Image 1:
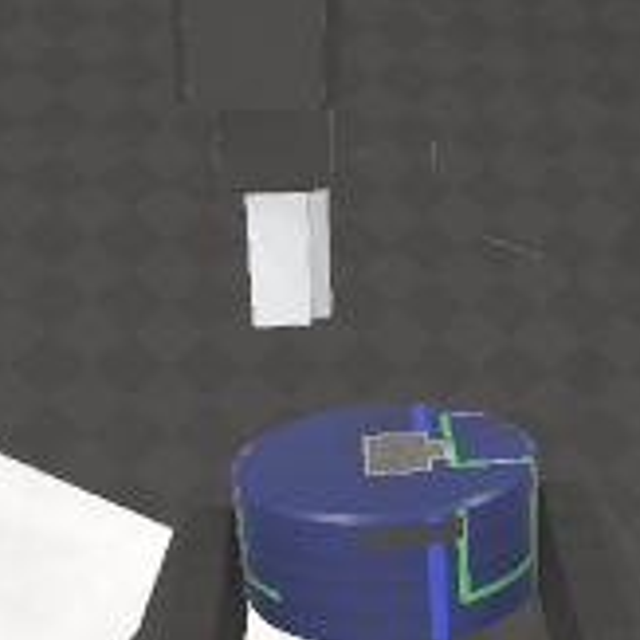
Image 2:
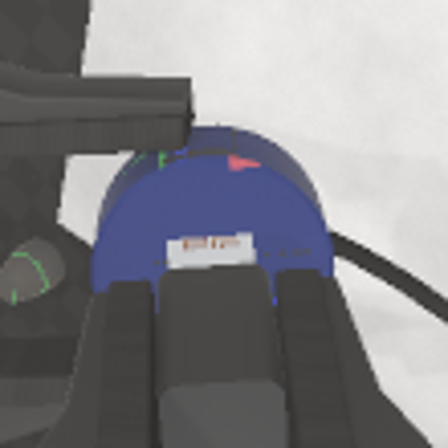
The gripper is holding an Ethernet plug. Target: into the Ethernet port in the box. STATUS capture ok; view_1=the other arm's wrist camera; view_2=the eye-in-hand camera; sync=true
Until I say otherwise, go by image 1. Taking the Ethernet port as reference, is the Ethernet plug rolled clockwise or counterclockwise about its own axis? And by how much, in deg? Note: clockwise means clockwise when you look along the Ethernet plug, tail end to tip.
0.0°

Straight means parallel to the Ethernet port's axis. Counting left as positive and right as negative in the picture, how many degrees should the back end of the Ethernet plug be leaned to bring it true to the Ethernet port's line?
3.0°

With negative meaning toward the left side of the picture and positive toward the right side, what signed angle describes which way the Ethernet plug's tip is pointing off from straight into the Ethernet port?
-3.0°

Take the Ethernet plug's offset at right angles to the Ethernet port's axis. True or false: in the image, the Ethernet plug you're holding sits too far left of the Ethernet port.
True

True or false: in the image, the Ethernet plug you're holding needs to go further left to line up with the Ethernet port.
False

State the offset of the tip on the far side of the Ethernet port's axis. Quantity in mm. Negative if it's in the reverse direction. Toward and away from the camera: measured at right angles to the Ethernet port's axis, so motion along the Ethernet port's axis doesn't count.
0

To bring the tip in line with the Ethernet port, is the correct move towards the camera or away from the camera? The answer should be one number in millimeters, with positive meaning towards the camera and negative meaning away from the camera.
0
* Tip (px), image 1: (284, 313)
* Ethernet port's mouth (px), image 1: (396, 452)
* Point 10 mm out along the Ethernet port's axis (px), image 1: (392, 375)
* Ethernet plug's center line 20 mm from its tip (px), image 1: (276, 134)
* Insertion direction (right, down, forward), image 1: [0.08, 0.88, 0.47]
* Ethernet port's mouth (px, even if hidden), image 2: (213, 286)
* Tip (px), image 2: (211, 258)
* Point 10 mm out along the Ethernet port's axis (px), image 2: (215, 312)
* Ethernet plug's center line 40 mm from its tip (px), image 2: (222, 405)
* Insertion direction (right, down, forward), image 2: [0.01, -0.47, 0.88]
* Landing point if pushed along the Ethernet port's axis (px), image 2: (208, 212)
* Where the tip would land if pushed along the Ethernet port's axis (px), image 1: (299, 460)

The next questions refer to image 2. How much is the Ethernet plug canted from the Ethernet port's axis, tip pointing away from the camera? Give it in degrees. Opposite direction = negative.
-3.0
